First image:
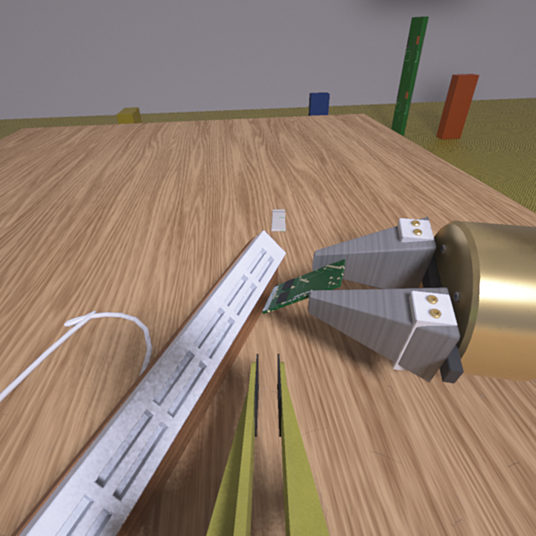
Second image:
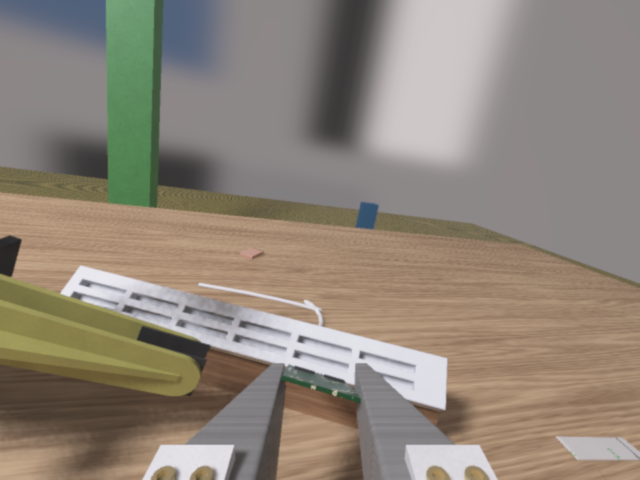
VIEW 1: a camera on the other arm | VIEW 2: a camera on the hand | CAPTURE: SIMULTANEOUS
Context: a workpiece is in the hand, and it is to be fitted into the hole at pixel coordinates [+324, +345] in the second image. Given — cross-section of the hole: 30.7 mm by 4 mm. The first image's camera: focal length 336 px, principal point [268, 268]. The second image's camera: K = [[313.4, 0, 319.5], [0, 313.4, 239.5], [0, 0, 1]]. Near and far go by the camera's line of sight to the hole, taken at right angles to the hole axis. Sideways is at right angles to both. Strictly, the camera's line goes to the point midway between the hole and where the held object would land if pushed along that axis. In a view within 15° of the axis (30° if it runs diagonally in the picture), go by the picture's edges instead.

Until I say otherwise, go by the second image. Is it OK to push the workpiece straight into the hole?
Not yet. Swing the workpiece's tail end 3° left and 14° up in the image, pivoting on its tip. Move the workpiece 5 mm right and 17 mm up in the image. Then slide it straight in.

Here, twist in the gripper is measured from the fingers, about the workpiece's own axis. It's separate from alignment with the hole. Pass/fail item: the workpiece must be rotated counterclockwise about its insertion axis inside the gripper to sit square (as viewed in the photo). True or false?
True

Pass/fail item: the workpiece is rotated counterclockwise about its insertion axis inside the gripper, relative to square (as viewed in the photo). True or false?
False
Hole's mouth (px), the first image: [237, 289]
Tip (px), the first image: [268, 299]
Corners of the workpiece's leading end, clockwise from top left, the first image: [274, 286], [275, 288], [263, 314], [261, 312]
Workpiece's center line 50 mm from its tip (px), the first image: [341, 272]
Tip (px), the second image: [315, 373]
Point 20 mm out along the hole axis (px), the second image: [325, 335]
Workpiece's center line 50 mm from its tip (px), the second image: [321, 389]
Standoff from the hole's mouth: 13 mm
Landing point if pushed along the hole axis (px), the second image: [316, 377]
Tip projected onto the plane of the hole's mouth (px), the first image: [255, 307]

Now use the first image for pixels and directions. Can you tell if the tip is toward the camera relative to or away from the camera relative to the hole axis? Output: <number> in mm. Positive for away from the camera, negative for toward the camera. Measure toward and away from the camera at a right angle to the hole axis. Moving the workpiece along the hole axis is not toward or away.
5

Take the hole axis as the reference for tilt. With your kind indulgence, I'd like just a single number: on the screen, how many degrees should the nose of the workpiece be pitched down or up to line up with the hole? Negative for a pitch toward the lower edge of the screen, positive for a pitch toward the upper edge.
-10°

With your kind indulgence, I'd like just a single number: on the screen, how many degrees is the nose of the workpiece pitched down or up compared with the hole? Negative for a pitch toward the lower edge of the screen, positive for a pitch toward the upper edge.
+10°
